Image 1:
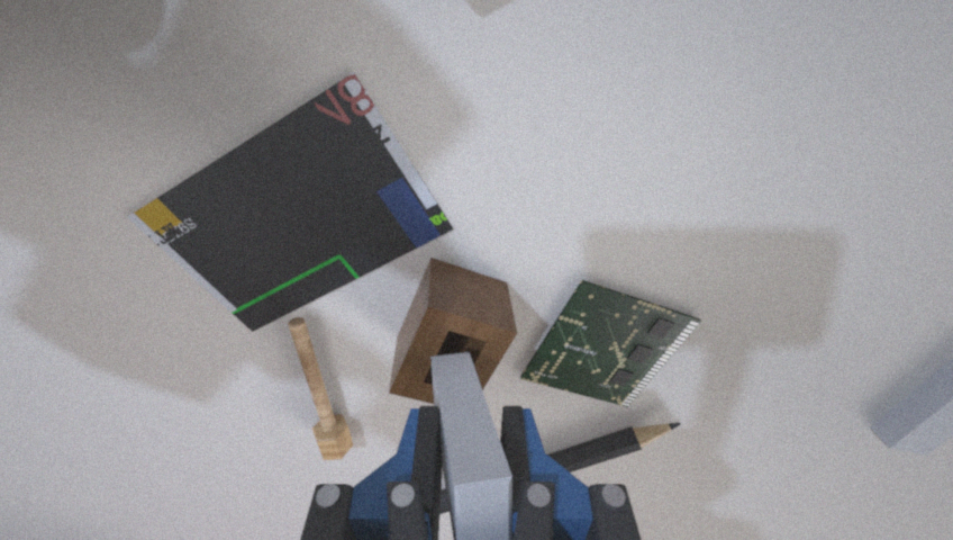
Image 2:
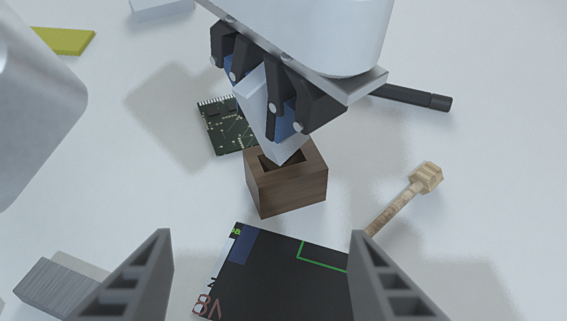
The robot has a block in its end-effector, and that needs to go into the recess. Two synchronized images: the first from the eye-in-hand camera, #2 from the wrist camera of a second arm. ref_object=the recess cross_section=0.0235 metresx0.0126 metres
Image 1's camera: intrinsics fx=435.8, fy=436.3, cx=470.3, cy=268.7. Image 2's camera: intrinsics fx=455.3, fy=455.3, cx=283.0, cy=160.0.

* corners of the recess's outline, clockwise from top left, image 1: (448, 330), (487, 341), (458, 391), (422, 382)
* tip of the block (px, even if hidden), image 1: (451, 384)
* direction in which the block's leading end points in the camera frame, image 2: [0.28, 0.59, 0.76]
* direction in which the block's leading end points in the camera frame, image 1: [-0.17, -0.31, 0.93]
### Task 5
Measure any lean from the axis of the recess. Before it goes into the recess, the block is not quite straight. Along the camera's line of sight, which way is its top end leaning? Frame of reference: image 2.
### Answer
Toward the camera
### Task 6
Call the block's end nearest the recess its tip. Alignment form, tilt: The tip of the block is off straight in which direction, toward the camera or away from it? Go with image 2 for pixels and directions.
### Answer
The tip is off straight by 3.7° away from the camera.
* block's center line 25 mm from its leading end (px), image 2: (274, 116)
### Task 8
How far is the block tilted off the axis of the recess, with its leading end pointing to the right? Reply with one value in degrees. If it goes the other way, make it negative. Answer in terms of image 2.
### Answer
15.4
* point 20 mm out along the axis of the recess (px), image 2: (281, 131)
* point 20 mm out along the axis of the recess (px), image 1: (454, 414)
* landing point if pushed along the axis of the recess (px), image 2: (288, 155)
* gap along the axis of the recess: 0.6 cm
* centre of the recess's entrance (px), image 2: (281, 158)
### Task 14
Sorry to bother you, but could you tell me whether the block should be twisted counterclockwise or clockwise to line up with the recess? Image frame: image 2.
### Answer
Clockwise
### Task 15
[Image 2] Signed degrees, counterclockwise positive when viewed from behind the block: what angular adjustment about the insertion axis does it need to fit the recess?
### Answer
-22.7
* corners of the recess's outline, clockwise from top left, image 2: (257, 155), (298, 144), (306, 160), (264, 172)
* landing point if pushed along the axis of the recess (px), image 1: (451, 371)
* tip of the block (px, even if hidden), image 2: (288, 148)
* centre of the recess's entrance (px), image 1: (454, 362)
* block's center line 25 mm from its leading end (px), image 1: (464, 439)
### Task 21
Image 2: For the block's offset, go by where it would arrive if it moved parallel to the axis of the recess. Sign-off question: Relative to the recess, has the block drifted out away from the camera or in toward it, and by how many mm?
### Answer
Out away from the camera, 2 mm
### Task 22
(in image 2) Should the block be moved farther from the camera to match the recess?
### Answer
No
